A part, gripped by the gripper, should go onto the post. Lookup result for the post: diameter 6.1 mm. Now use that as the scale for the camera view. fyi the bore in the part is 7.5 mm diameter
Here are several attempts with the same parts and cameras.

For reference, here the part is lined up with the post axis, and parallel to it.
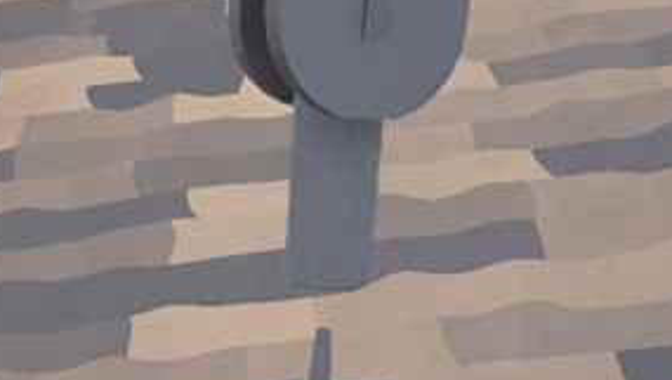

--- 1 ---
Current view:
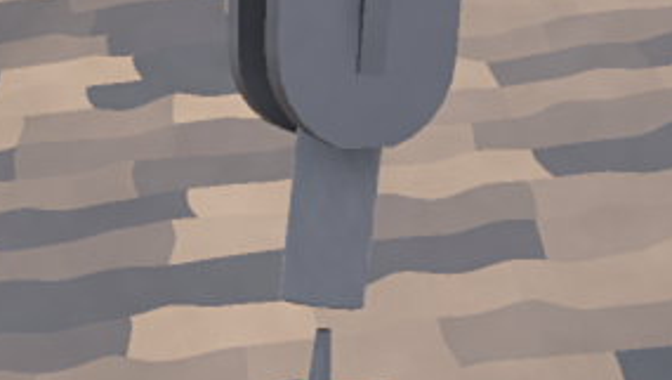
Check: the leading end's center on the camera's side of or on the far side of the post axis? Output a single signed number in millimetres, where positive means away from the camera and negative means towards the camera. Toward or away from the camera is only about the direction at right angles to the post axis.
+1.3
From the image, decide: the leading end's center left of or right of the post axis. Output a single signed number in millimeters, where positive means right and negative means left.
-0.5
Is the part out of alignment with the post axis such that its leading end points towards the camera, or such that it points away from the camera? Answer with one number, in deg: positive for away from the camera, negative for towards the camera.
-10
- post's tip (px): (323, 329)

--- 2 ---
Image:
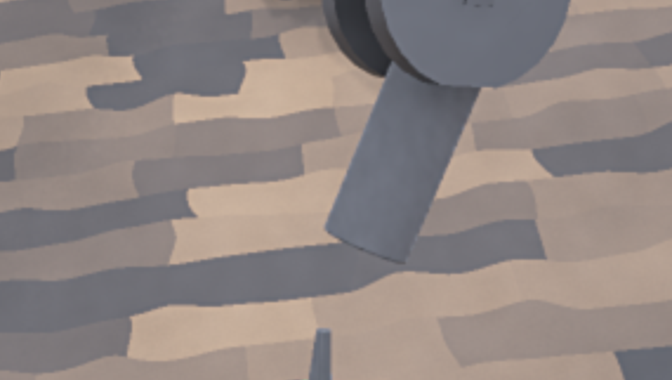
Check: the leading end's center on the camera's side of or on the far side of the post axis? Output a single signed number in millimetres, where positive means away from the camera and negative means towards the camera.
-2.5
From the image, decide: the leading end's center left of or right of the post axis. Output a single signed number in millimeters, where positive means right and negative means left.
+4.1
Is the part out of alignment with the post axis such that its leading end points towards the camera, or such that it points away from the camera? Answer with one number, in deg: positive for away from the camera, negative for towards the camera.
-5
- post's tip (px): (323, 329)

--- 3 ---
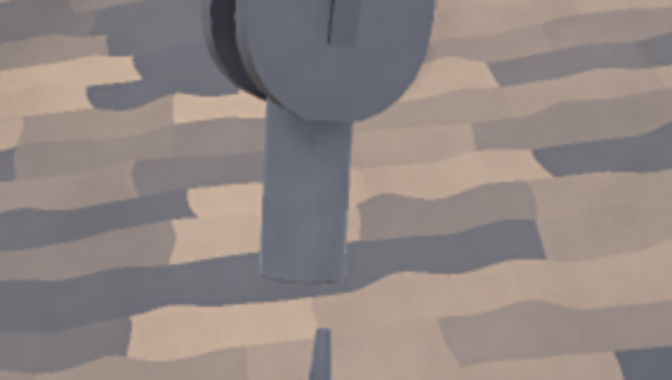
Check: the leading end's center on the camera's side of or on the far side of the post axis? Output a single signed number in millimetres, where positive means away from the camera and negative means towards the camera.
+1.9
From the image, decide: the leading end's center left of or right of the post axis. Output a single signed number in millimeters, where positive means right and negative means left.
-3.1
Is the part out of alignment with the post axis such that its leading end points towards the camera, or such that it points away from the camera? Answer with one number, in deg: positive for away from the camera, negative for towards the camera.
-3
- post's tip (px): (323, 329)

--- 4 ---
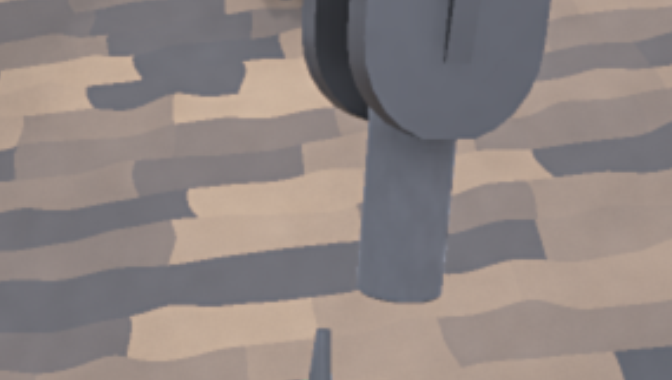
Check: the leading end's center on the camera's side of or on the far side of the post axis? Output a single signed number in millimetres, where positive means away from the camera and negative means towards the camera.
+2.6
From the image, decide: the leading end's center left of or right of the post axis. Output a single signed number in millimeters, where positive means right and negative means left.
+8.7
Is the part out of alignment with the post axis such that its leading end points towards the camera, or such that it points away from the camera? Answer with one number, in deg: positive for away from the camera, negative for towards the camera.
+2
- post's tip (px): (323, 329)

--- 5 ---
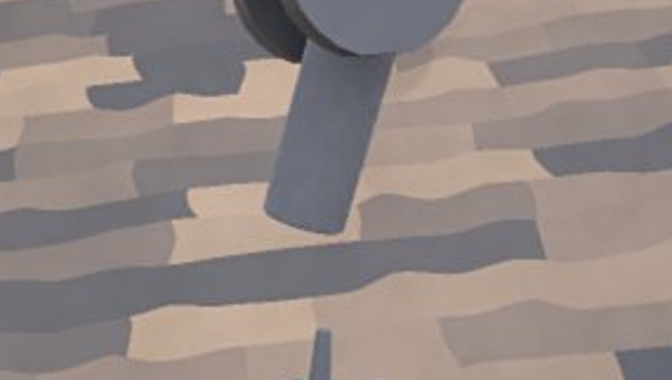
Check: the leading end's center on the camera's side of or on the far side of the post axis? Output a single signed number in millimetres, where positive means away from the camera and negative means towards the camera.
+4.0
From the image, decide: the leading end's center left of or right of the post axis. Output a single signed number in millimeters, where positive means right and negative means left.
-3.4
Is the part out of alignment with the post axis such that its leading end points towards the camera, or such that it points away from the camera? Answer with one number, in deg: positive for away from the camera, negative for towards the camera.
+2
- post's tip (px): (323, 329)

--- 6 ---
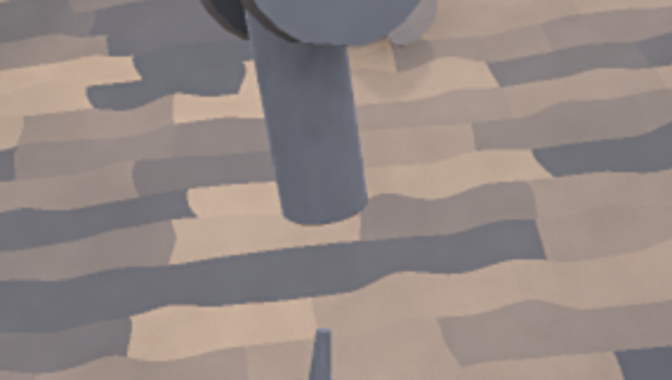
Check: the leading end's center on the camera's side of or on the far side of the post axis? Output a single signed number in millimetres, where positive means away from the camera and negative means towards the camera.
+1.5
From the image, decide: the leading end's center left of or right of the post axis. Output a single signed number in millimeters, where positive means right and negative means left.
-0.8
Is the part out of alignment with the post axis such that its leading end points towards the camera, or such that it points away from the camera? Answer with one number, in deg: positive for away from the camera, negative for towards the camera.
+14
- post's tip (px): (323, 329)

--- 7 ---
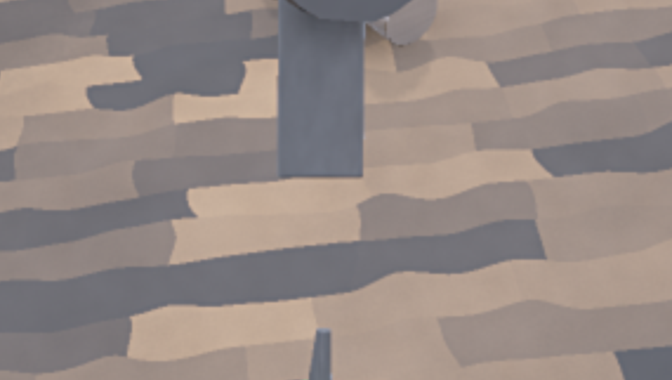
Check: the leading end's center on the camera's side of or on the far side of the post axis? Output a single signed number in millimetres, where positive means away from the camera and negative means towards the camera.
+3.8
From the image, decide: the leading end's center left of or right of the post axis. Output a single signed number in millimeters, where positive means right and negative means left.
-1.7
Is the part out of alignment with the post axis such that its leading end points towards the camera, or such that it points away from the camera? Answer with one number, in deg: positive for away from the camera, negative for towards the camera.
-8
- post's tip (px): (323, 329)
